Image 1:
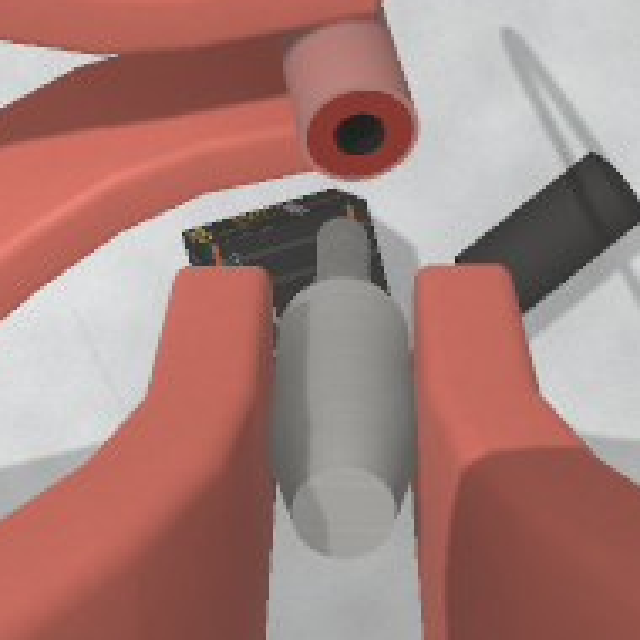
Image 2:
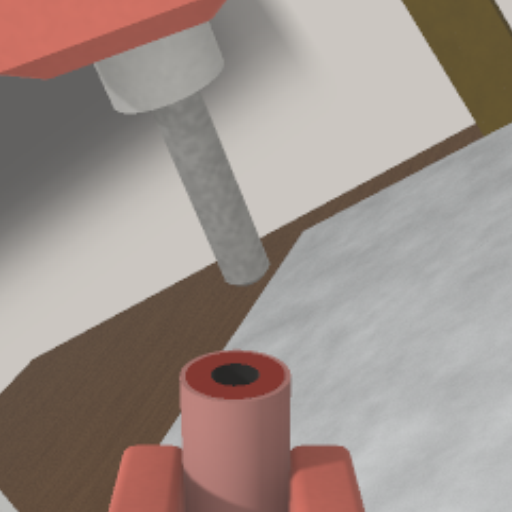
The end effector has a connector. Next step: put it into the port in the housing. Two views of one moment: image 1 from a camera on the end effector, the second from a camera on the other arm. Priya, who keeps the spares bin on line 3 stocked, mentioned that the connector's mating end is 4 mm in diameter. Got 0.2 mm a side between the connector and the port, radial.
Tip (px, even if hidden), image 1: (342, 237)
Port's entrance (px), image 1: (359, 134)
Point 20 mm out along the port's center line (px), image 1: (404, 298)
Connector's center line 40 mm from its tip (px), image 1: (343, 511)
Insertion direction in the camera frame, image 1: [-0.15, -0.59, 0.79]
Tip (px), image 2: (249, 276)
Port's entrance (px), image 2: (235, 374)
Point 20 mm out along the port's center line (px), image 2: (232, 162)
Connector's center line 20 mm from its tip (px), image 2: (157, 58)
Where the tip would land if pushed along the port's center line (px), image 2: (249, 391)
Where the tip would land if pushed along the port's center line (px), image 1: (321, 150)
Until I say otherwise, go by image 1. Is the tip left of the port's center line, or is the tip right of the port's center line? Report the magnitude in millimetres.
Left, 3.4 mm
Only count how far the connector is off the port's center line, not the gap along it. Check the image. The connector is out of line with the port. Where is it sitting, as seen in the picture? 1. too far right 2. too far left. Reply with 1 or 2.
2
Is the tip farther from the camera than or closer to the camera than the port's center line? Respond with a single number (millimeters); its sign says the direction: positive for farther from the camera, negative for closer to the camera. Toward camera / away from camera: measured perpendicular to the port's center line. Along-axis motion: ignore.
0.7
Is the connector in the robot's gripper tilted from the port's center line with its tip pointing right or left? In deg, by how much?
Right, 4 deg
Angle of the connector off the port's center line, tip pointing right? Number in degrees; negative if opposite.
4
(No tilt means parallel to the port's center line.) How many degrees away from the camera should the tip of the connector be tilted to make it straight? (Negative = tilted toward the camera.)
-21°
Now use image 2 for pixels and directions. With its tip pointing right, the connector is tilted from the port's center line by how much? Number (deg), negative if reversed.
19
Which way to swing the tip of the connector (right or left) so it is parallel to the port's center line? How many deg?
Left, 19 deg
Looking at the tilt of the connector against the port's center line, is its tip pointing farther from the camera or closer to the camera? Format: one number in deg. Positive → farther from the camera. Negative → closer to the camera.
9
